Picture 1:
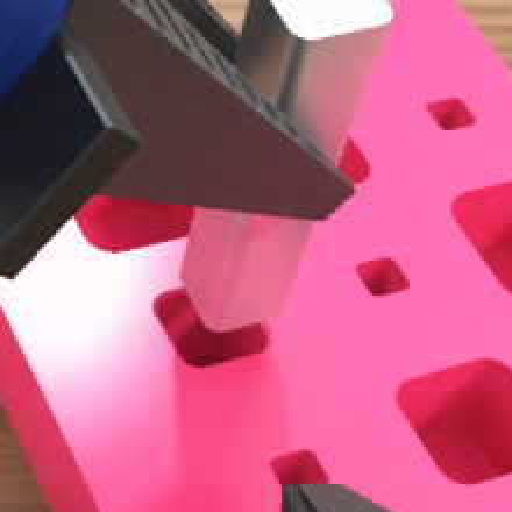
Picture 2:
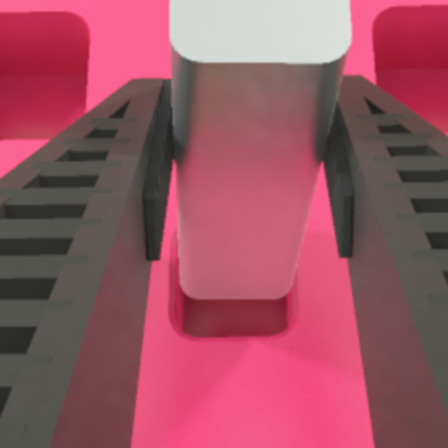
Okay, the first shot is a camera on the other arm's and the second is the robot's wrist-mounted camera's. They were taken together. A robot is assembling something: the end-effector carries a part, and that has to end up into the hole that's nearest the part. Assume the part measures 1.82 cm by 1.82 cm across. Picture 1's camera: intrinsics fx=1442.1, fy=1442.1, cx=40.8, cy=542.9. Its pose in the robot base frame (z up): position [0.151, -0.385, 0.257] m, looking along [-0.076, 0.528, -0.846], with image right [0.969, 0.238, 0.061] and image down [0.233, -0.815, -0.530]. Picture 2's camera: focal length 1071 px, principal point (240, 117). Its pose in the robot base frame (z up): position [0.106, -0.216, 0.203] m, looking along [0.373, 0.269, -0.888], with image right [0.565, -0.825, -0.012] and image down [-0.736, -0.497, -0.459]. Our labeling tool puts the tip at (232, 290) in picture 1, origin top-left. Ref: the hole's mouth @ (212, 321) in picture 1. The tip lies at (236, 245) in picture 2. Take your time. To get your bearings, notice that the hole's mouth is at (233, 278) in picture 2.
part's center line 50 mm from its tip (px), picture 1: (289, 105)
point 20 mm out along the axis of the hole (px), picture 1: (229, 255)
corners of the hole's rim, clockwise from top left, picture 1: (150, 299), (235, 277), (275, 345), (189, 368)
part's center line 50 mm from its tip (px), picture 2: (249, 97)
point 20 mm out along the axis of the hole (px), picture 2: (230, 235)
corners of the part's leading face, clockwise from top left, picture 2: (181, 194), (289, 194), (293, 299), (179, 299)
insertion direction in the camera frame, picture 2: [0.01, 0.46, 0.89]
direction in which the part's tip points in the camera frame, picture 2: [-0.04, 0.46, 0.88]
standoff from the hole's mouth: 9.5 mm
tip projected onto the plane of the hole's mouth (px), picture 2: (237, 265)
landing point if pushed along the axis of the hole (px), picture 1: (224, 321)
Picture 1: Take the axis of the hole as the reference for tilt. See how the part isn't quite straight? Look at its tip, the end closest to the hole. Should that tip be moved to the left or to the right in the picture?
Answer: Right
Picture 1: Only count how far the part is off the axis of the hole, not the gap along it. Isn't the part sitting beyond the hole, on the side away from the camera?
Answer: Yes
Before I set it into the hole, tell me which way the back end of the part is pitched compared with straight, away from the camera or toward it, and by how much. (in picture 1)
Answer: Toward the camera by 2°
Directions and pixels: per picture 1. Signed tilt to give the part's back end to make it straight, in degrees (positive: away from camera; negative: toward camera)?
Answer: +2°
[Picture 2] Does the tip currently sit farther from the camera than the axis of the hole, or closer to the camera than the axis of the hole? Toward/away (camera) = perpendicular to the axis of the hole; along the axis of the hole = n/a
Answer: farther
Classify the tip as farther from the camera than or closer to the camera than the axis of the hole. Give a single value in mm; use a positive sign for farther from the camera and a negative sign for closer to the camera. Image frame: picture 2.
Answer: +2.3
